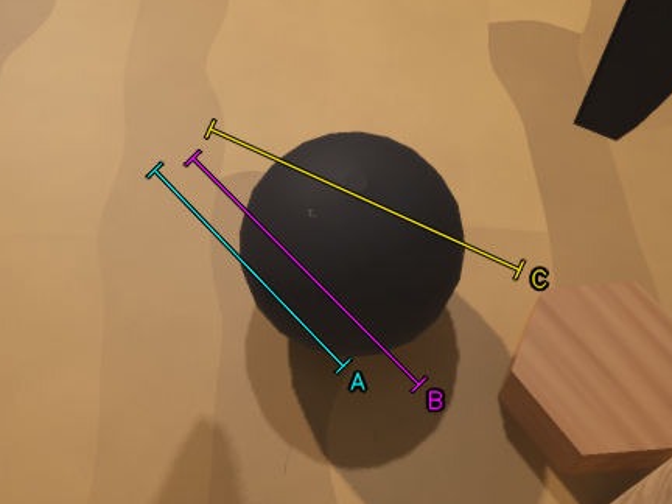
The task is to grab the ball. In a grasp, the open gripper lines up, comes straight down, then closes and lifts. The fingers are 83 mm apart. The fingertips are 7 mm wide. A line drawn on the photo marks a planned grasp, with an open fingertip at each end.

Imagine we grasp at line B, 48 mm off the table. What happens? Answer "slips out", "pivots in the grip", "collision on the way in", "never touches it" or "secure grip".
slips out
